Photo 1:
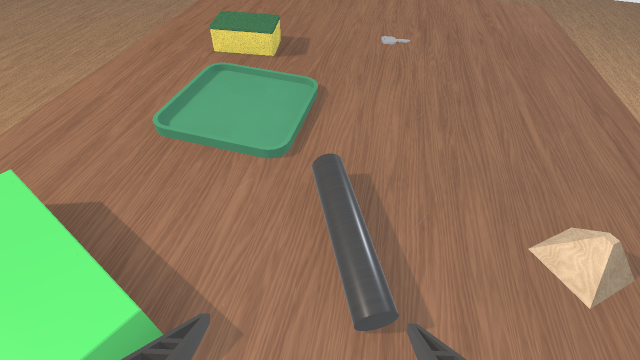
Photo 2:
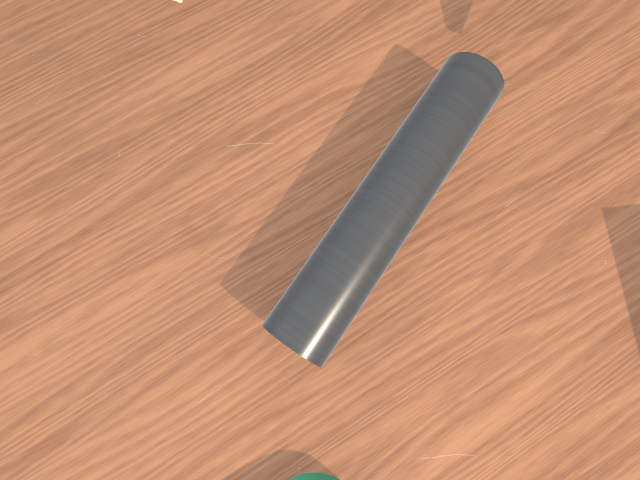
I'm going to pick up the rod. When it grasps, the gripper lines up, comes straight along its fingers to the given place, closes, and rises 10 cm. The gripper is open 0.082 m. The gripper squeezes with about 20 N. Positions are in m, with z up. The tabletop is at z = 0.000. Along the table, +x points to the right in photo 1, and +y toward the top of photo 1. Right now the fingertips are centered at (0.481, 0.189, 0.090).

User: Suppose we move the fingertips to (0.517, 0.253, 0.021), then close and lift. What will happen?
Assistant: It's held firmly, and lifts cleanly.

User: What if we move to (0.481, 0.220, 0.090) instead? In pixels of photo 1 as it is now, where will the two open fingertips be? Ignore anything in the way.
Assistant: (225, 252) and (395, 260)

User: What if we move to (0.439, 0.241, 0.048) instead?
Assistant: (175, 257) and (308, 263)

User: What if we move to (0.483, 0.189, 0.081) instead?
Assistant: (219, 326) and (407, 335)
